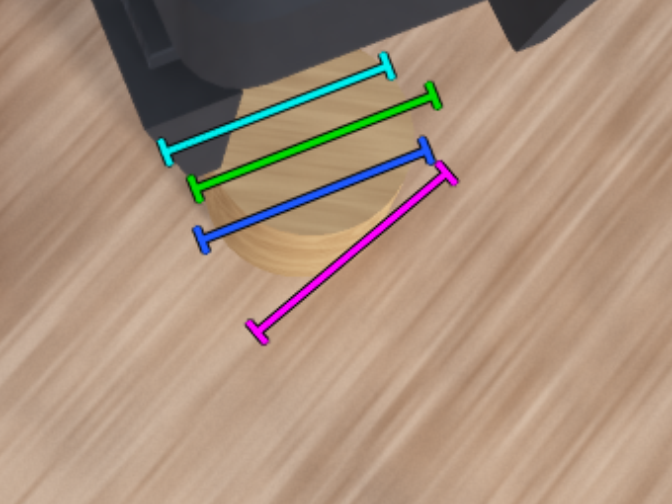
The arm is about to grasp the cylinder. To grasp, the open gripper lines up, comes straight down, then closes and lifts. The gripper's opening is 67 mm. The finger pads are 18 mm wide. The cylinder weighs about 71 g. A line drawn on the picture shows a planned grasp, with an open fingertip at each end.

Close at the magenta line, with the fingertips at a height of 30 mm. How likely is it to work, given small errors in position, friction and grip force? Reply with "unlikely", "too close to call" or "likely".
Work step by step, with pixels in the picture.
Open fingertips: (257, 332) and (446, 173)
Way in: clear.
The fingers overlap it by 23 mm from their tips.
They meet a corner or a slope.
That's too steep for friction to hold.
Answer: unlikely
